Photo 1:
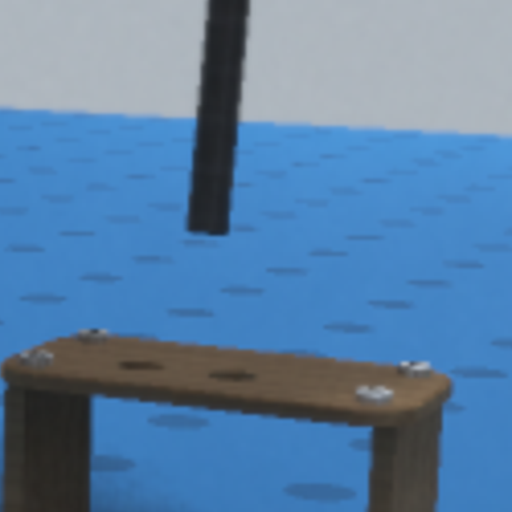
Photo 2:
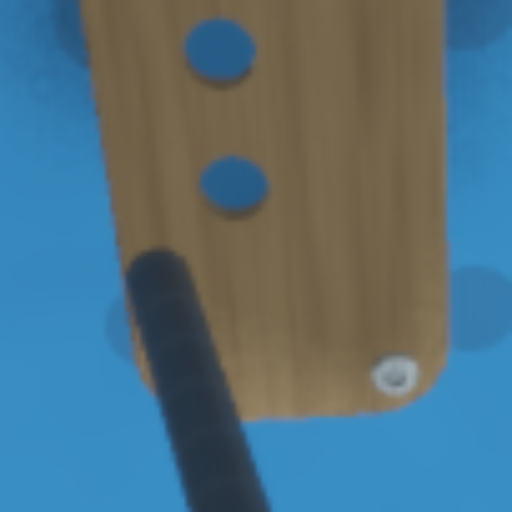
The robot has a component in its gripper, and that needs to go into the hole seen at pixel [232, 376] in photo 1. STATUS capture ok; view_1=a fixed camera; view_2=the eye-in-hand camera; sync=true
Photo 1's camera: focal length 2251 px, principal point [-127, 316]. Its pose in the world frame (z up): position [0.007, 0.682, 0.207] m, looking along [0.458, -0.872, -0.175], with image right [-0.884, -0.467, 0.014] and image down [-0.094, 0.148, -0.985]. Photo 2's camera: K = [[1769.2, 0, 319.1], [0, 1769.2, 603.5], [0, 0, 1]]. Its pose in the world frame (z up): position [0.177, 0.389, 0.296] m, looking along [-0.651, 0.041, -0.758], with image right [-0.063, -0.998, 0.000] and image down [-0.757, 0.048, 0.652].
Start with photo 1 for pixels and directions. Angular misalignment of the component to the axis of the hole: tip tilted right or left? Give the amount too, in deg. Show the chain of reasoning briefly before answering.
Tip at [206, 233]
20 mm back along its center line: [221, 80]
If it were straight, that would be at [213, 79]
The difference has a component of 8.1 px right
At about 7.87 px/mm, that's 8.1 / 7.87 = 1.0 mm
Its tail end leans asin(1.0 / 20) = 3° that way, so its tip points left
Final answer: 3 deg left
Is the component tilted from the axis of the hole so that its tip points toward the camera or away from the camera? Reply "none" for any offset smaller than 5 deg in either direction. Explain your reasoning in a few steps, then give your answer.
If it were straight, the component would be seen about 82° from end-on
It's seen about 94° from end-on
Its tail end leans 94 - 82 = 12° away from the camera, so its tip points toward the camera
Final answer: toward
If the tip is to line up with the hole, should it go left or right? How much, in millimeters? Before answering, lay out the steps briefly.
Tip at [206, 233], hole at [232, 376]
Gap along the axis ≈ 19.7 mm
Pushed straight in, it lands at [200, 380]
Its miss has a component of 31.3 px left
Scale that way ≈ 7.69 px/mm
Offset = 31.3 / 7.69 = 4.1 mm
Final answer: 4.1 mm right
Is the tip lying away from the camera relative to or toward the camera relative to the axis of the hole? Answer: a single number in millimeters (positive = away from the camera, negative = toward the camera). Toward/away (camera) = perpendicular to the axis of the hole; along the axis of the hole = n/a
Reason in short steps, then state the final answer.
Photo 1: tip at [206, 233], hole at [232, 376]
Photo 2: tip at [157, 278], hole at [233, 189]
Let g be the gap along the axis, d the offset away from photo 1's camera, and s the offset to the right in photo 1
s ≈ -4.1 mm
In photo 1 it looks 18.4 mm out along the axis: 0.98 g + 0.2 d = 18.4
In photo 2 it looks -5.7 mm across the axis (right is positive): 0.88 d + 0.47 s = -5.7
Solving: g = 19.7 mm, d = -4.3 mm
Final answer: -4.3
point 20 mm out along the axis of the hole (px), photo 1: [238, 227]
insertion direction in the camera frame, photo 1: [-0.01, 0.98, 0.17]
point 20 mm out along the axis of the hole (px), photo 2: [224, 302]
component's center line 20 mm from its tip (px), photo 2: [196, 405]
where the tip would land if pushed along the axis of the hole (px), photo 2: [172, 167]
